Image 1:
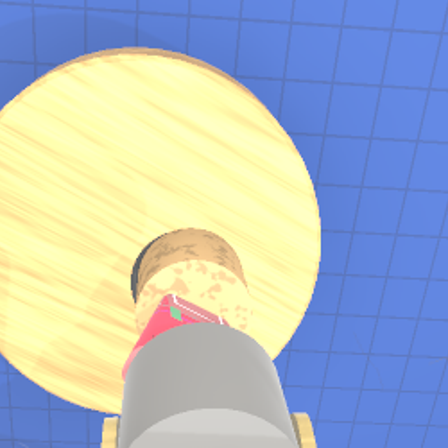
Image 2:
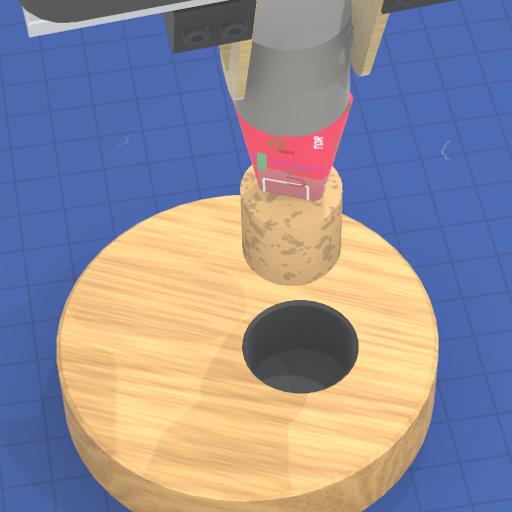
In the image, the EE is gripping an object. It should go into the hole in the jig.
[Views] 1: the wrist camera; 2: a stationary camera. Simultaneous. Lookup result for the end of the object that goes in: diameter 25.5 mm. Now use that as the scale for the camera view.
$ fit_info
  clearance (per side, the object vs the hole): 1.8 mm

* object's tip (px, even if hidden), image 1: (190,278)
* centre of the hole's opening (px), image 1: (185,283)
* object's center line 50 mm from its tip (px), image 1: (199,373)
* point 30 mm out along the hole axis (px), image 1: (188,327)
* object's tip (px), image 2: (291,249)
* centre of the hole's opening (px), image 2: (300,346)
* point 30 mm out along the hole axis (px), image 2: (300,275)
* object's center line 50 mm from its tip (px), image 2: (291,116)
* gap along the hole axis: 27 mm
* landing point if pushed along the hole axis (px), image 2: (291,312)
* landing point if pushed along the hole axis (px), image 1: (187,243)
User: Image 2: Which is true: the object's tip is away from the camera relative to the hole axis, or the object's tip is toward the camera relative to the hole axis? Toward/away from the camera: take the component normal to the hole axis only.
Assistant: away
